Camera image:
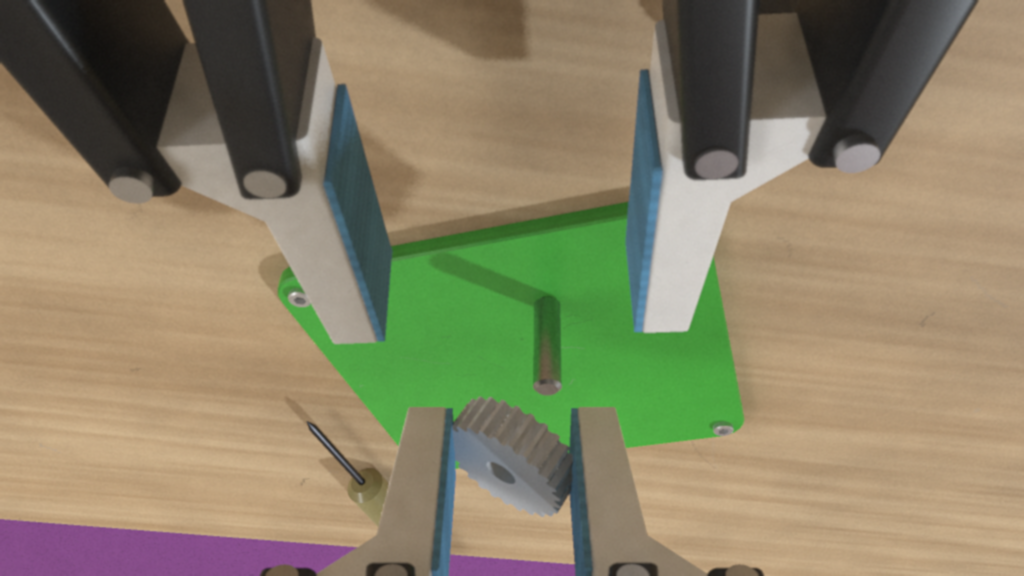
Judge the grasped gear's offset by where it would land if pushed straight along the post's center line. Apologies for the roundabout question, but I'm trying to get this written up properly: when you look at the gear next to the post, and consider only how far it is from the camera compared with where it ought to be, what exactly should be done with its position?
Move it farther from the camera
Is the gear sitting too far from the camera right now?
No
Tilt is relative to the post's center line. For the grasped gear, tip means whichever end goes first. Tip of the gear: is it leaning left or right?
Right.
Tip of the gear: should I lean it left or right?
Left.
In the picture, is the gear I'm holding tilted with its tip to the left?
No
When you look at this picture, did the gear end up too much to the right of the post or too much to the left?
left
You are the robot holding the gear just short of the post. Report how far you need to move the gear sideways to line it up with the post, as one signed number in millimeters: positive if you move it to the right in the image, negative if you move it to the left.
+5 mm
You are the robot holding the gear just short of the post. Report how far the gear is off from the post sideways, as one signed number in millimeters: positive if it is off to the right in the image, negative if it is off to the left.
-5 mm
